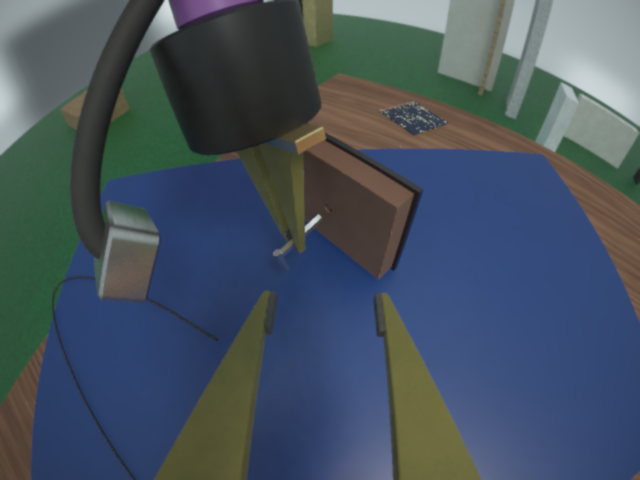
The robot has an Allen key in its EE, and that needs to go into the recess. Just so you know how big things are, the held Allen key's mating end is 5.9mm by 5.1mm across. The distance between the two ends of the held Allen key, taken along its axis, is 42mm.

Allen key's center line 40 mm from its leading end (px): [277, 256]
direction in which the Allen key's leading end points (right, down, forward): [0.69, -0.66, 0.31]
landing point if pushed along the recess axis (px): [328, 211]
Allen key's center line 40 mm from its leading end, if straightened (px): [274, 251]
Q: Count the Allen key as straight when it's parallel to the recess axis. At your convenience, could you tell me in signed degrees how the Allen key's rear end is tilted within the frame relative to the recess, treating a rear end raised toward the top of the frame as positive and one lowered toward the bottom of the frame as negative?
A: -5°
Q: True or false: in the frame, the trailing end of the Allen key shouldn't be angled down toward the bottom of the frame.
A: True
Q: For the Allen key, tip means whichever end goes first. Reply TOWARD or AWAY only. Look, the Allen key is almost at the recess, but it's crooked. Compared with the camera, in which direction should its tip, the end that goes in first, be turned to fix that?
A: AWAY
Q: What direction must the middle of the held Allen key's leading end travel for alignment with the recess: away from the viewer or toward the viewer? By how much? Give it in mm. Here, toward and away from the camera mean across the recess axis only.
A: toward, 2.5 mm
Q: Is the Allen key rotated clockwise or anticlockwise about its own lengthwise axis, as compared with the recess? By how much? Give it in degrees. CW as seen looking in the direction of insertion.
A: Can't tell exactly from this view: somewhere between 3 deg clockwise and 51 deg anticlockwise. A closer look or another angle would help.
